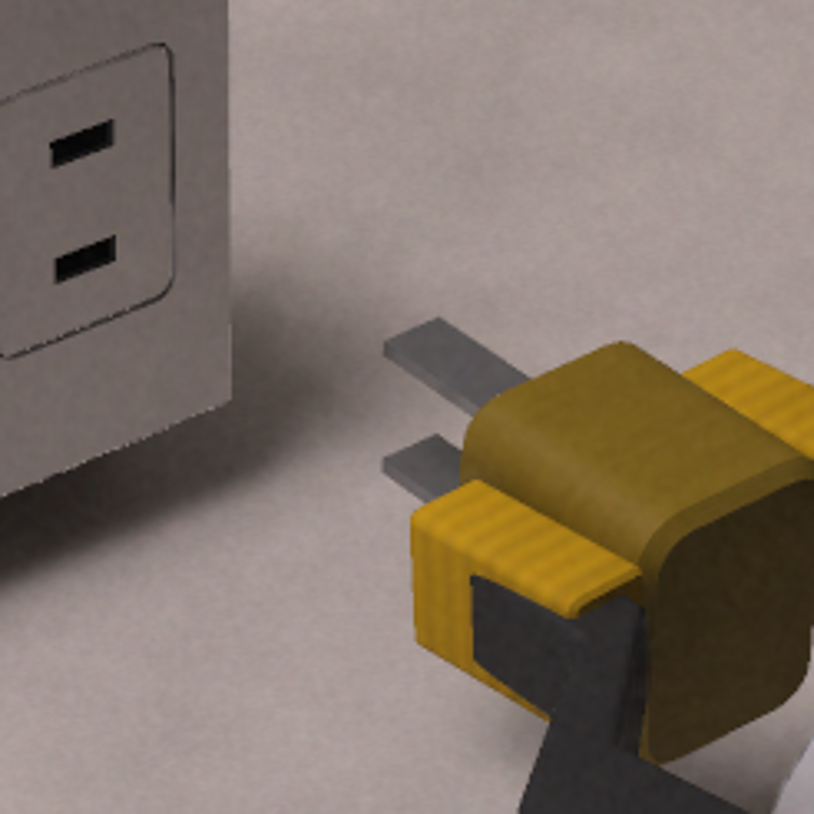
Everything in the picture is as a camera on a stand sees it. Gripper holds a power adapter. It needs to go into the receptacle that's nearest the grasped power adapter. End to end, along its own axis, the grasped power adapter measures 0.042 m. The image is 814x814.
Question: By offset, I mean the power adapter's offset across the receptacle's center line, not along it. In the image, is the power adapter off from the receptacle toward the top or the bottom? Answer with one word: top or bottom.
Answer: bottom
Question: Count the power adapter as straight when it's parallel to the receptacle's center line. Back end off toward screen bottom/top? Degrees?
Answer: Toward screen bottom, 4°
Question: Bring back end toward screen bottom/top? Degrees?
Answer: Toward screen top, 4°
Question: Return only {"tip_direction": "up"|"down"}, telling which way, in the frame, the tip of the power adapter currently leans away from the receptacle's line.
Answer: {"tip_direction": "up"}
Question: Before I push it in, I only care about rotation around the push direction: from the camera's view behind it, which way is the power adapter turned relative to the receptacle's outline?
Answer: Counterclockwise
